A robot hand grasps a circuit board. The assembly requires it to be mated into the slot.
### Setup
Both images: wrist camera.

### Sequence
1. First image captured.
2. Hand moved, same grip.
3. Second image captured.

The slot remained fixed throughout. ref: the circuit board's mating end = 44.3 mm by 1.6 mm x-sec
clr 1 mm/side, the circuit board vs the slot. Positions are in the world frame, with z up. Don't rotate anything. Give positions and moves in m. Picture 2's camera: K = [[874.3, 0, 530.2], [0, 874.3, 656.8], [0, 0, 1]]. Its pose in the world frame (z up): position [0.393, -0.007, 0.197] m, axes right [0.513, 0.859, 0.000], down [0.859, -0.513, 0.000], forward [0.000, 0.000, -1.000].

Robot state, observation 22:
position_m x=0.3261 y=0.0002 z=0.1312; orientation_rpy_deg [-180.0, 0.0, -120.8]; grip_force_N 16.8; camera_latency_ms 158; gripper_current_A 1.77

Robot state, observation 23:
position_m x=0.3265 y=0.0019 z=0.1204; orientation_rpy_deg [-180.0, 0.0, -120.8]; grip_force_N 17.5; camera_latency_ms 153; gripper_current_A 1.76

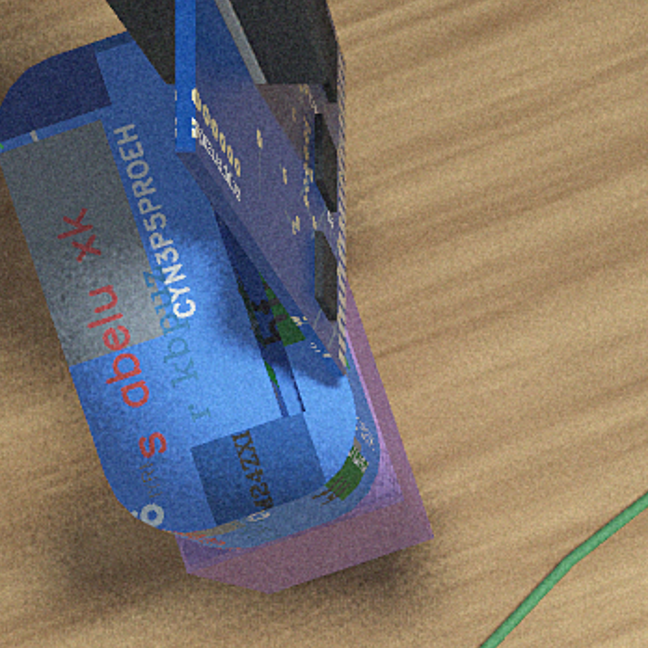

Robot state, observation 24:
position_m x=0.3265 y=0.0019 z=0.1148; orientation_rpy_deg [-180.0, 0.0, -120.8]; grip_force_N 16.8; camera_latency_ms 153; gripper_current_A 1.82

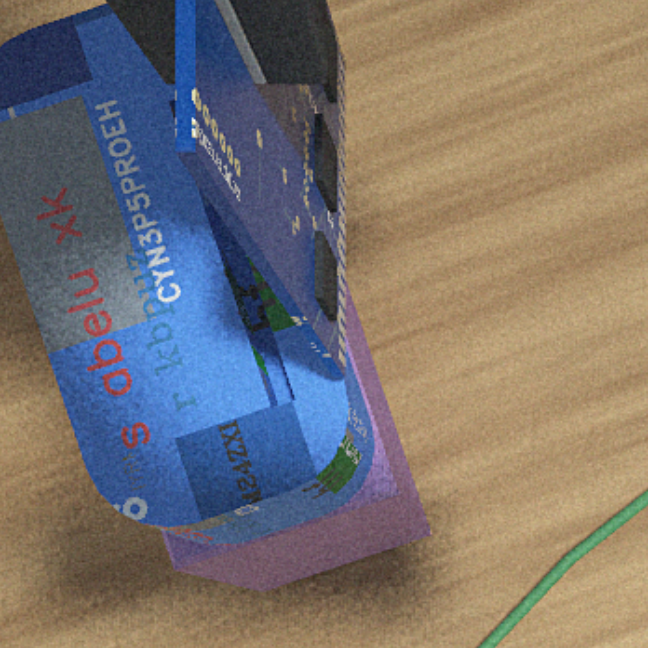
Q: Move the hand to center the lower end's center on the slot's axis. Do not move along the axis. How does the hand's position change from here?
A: x=-0.0057 y=-0.0153 z=0.0000
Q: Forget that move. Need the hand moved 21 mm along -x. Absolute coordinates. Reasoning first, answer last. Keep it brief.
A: Now at x=0.3265 y=0.0019 z=0.1148
Move by x=-0.0210 y=0.0000 z=0.0000
x: 0.3265 - 0.0210 = 0.3055
y: 0.0019 + 0.0000 = 0.0019
z: 0.1148 + 0.0000 = 0.1148
Answer: x=0.3055 y=0.0019 z=0.1148
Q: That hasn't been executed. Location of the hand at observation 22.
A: x=0.3261 y=0.0002 z=0.1312
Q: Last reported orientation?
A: [-180.0, 0.0, -120.8]
